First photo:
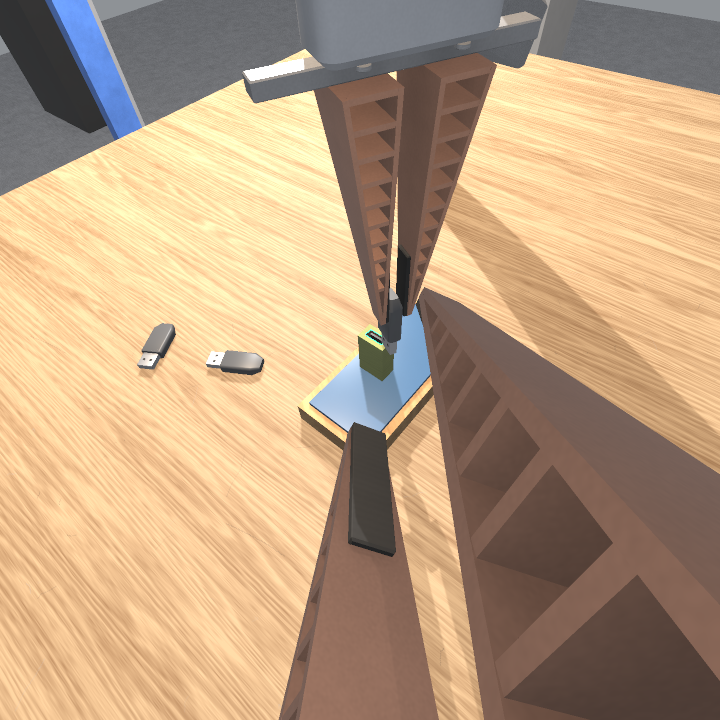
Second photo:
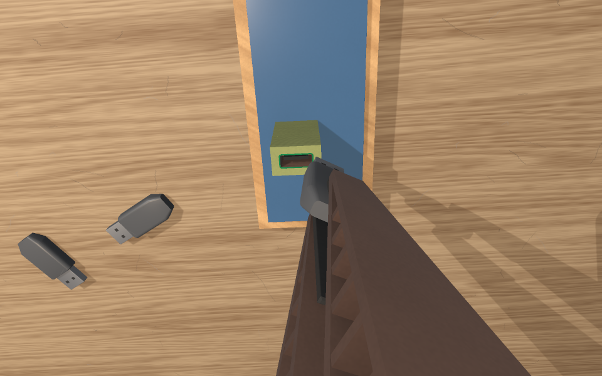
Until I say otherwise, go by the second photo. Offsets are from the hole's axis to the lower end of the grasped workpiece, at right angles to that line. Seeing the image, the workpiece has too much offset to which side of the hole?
The right
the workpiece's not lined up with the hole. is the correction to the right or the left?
to the left
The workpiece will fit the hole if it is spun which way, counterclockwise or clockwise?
counterclockwise
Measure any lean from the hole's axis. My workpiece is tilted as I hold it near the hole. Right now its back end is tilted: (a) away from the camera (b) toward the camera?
b
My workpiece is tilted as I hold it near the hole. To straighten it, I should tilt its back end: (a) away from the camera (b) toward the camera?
a
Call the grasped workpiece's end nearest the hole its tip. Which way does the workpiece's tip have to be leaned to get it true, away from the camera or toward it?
Toward
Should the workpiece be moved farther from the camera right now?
No
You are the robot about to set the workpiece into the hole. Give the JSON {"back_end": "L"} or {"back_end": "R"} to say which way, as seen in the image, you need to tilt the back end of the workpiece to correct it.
{"back_end": "R"}
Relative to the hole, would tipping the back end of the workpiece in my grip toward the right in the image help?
Yes
